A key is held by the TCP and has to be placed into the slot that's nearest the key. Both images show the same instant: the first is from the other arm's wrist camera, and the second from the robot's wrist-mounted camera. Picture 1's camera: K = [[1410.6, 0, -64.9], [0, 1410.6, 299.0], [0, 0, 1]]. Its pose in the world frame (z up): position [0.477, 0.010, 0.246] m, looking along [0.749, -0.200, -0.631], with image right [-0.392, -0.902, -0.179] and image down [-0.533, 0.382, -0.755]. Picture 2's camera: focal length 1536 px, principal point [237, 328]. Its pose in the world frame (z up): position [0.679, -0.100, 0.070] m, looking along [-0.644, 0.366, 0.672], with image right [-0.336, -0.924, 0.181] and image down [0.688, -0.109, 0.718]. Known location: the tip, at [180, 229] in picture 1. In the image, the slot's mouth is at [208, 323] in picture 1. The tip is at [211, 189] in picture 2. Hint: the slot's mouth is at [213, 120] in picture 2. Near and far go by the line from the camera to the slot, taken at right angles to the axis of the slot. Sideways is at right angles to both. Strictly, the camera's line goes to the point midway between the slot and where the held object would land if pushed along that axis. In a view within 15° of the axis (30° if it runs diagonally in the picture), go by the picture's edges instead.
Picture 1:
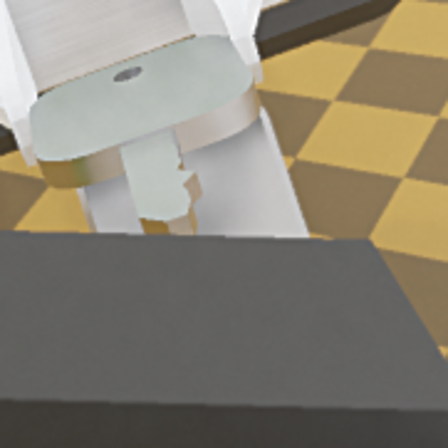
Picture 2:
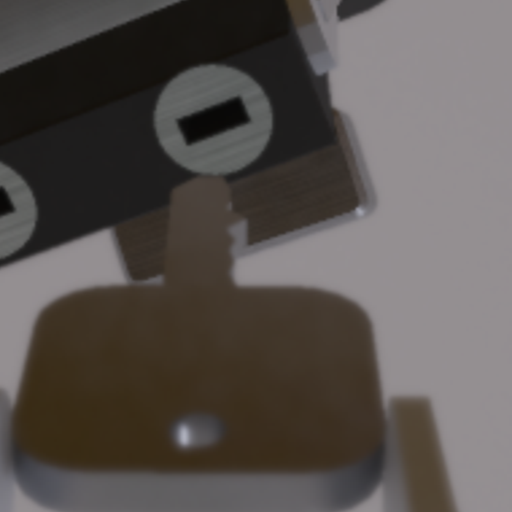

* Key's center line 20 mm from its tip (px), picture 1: [155, 156]
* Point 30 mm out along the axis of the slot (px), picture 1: [161, 182]
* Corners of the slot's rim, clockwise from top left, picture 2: [175, 119], [240, 94], [251, 121], [187, 146]
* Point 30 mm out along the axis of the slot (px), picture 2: [207, 242]
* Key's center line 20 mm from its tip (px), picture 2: [206, 289]
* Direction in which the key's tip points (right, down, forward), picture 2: [0.01, -0.50, 0.86]
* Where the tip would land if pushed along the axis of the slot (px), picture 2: [216, 87]
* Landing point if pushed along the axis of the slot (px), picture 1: [225, 361]

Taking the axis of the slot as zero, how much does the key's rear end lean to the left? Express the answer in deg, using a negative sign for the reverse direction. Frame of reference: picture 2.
0

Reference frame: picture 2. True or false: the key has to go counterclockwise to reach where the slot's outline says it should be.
True.

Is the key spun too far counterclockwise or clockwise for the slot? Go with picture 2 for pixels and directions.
Clockwise

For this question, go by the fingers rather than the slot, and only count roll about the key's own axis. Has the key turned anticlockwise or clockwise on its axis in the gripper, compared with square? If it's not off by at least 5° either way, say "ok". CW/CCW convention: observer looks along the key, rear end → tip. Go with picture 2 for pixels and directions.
ok

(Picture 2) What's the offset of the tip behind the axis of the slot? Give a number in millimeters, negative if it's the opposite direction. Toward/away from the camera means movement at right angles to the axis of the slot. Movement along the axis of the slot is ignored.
-4.0
